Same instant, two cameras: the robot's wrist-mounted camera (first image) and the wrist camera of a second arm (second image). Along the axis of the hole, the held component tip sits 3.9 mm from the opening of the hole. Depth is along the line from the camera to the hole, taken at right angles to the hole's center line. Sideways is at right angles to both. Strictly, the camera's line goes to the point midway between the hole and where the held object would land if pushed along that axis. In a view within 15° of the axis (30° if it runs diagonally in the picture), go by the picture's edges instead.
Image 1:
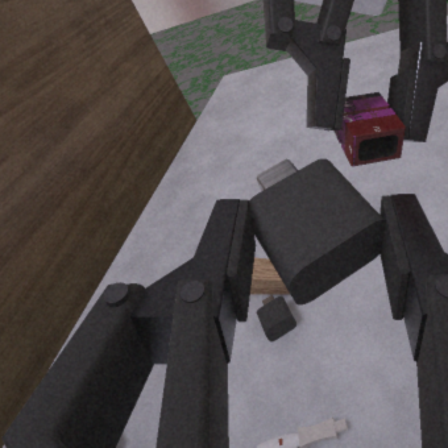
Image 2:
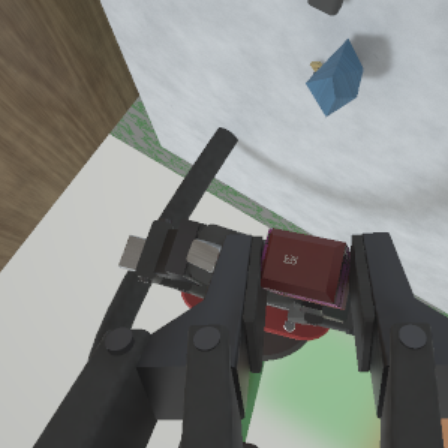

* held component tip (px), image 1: (274, 173)
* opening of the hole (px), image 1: (378, 148)
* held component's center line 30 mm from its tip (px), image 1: (331, 249)
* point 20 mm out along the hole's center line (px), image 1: (405, 192)
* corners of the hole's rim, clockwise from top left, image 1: (359, 140), (399, 133), (396, 155), (357, 161)
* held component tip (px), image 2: (202, 255)
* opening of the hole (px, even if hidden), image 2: (317, 277)
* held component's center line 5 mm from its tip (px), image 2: (214, 257)
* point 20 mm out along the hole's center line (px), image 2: (327, 285)
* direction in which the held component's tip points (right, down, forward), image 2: [-0.51, -0.30, -0.81]
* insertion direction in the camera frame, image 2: [-0.21, -0.34, -0.92]
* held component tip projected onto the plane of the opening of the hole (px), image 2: (196, 252)
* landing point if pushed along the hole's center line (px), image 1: (272, 165)
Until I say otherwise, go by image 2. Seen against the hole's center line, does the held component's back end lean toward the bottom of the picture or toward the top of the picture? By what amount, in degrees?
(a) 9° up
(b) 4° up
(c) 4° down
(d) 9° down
a
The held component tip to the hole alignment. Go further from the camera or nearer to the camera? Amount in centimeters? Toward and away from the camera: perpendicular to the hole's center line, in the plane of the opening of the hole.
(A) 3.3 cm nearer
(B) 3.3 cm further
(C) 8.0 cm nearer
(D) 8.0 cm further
A
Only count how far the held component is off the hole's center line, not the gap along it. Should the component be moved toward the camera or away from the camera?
toward the camera
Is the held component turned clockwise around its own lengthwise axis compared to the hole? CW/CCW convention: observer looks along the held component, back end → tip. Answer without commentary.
no
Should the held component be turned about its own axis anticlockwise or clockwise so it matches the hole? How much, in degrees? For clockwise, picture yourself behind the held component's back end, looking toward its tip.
clockwise, 9°
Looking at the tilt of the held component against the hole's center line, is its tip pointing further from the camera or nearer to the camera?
further
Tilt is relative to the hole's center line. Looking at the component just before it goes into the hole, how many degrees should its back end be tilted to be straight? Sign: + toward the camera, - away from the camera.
-17°
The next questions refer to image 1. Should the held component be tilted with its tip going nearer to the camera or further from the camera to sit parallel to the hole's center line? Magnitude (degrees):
further, 10°
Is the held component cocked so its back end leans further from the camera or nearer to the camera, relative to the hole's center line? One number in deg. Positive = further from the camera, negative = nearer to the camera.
10
